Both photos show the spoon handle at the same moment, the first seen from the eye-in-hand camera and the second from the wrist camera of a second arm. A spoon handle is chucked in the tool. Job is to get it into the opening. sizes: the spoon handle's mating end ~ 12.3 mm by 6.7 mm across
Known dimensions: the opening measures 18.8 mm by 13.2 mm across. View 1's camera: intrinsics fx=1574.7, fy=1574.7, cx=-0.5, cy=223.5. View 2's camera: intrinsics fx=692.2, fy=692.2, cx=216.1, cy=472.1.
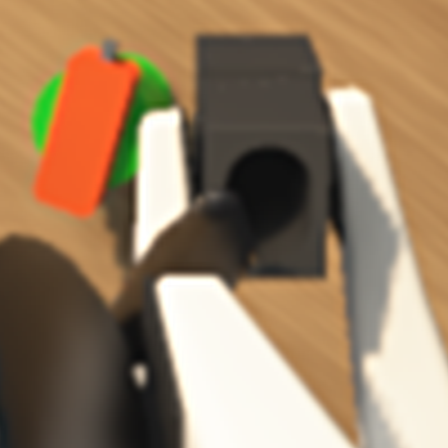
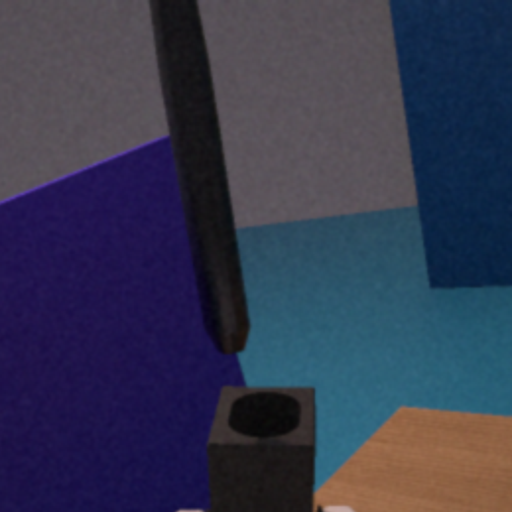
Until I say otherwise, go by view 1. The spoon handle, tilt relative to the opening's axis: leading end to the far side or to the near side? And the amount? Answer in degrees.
Far side, 11°

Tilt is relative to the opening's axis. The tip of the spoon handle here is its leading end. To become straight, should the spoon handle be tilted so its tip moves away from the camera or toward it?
It should be tilted so its tip moves toward the camera.
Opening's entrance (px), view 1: (267, 205)
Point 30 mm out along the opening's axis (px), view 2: (263, 247)
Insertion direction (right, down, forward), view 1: [0.11, -0.29, 0.95]
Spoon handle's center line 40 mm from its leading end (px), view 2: (188, 99)

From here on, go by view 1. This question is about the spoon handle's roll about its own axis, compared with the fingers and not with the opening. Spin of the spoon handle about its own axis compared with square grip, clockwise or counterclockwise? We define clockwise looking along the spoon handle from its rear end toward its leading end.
Counterclockwise

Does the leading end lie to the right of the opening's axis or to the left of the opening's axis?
Left

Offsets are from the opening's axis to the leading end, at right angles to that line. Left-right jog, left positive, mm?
-6 mm
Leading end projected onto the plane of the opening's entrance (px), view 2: (233, 412)
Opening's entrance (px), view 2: (264, 413)

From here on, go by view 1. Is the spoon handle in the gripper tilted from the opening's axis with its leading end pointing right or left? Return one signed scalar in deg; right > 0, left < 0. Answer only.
+7

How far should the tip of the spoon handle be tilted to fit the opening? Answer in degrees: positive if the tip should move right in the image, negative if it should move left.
-7°
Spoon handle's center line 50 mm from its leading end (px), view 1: (178, 282)
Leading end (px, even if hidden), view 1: (230, 227)
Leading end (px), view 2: (230, 350)

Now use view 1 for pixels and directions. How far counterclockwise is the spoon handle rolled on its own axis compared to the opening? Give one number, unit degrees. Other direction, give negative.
+23

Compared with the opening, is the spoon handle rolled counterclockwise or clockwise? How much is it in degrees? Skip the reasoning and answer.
Counterclockwise, 23°
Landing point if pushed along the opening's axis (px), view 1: (228, 203)

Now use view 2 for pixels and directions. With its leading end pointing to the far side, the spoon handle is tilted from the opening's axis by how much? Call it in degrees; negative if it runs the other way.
-10

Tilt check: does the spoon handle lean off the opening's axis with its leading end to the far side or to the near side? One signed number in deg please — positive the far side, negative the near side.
-10
